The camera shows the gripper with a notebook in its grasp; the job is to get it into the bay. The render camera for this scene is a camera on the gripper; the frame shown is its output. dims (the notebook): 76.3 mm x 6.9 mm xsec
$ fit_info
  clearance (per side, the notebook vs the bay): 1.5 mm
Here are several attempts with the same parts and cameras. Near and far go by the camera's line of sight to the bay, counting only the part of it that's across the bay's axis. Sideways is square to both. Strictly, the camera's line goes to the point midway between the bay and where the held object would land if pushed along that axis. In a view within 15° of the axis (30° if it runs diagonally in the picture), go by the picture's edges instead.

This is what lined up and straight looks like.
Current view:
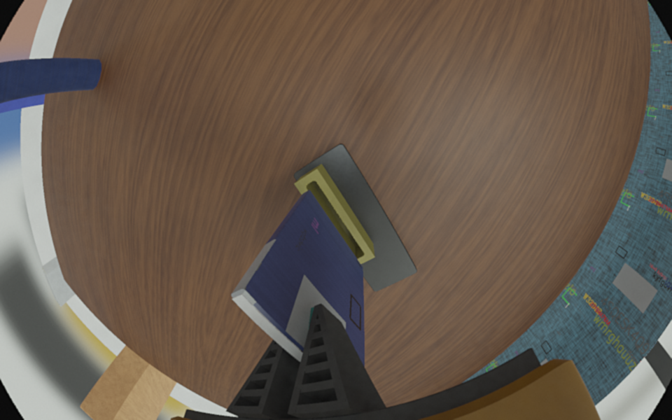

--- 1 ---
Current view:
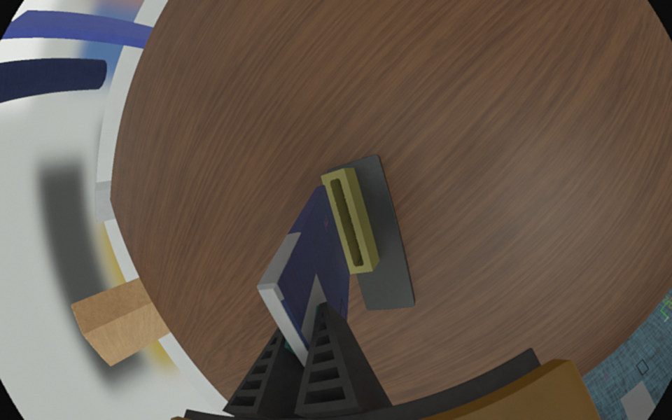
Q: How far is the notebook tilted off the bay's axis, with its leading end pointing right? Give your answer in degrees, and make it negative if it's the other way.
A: -19

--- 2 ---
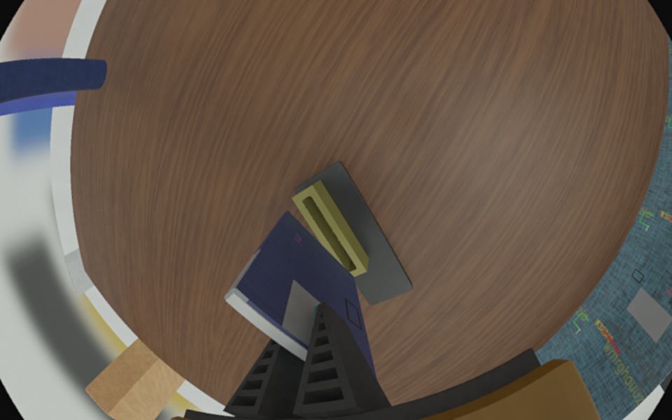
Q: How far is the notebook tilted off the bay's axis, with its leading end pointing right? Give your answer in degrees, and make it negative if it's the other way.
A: -10

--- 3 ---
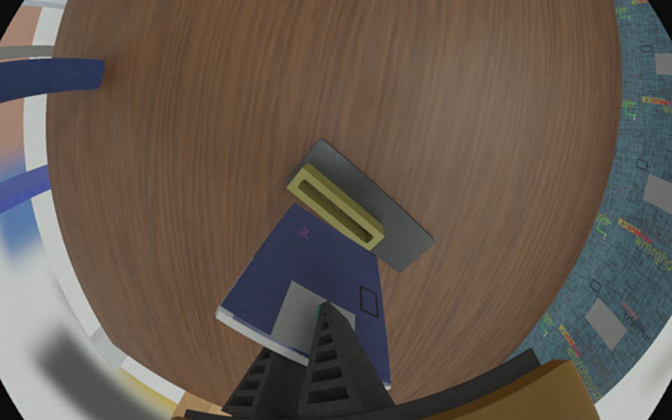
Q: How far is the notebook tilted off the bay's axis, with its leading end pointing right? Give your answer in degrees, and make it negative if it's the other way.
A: 0

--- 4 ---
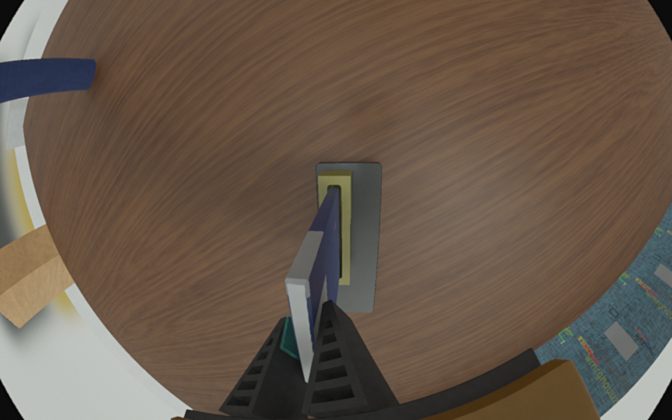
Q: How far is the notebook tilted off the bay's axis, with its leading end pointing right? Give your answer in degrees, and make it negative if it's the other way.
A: 0

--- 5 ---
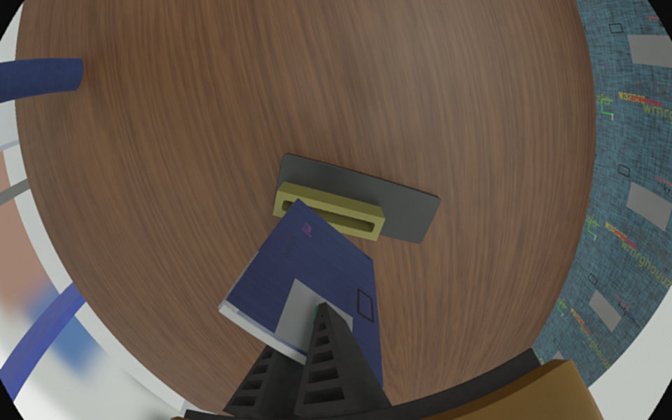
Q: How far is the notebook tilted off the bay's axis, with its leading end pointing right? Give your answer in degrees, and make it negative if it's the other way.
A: 4

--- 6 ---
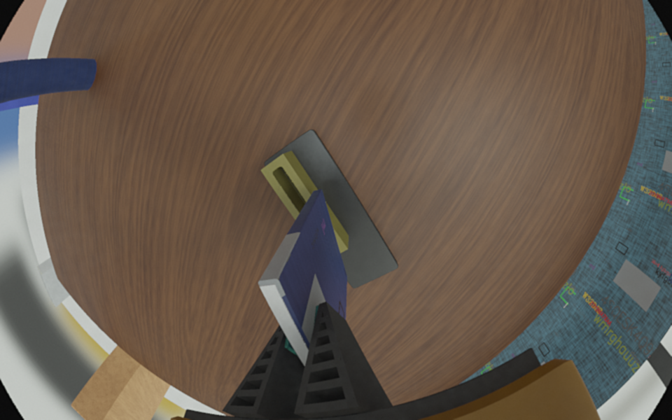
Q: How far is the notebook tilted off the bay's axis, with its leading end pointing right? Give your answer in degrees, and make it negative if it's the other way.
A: 0

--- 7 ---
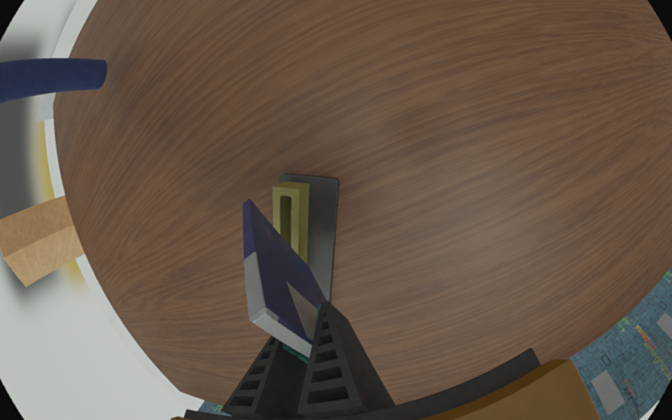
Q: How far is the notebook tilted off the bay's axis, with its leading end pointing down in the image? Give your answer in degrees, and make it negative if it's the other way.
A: -25
